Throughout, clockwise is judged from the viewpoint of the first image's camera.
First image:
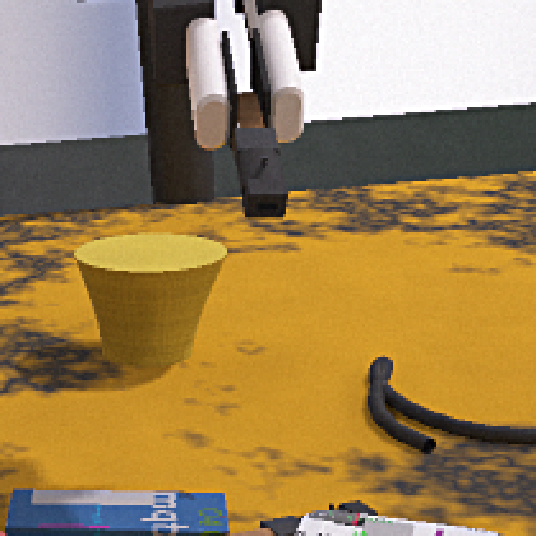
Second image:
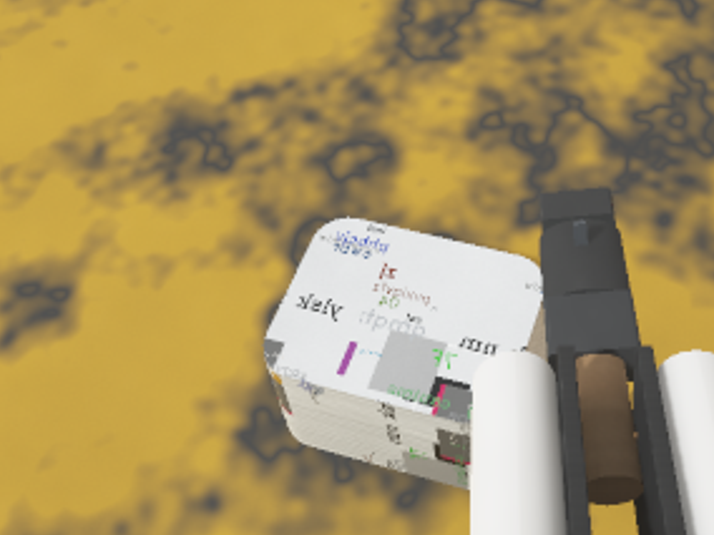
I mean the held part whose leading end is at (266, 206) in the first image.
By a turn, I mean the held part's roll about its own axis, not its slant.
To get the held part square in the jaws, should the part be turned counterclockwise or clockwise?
counterclockwise
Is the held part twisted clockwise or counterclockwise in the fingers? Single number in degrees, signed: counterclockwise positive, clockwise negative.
-6
